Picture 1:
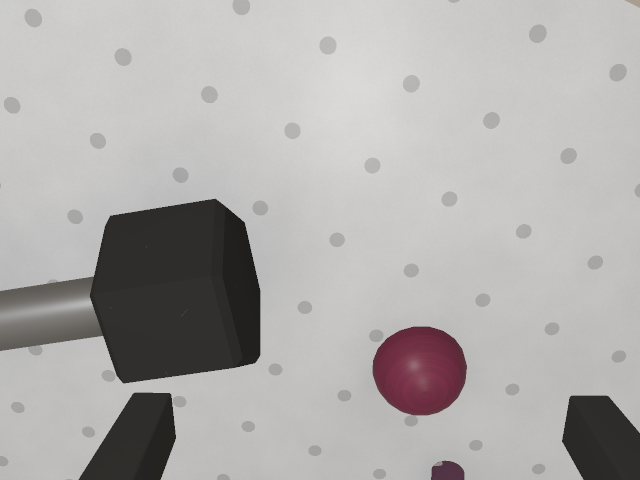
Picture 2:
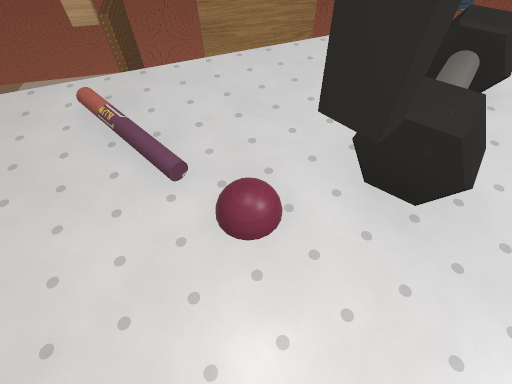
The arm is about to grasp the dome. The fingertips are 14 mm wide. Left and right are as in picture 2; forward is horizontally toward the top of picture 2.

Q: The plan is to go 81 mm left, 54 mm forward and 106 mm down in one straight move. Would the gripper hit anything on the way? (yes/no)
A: no
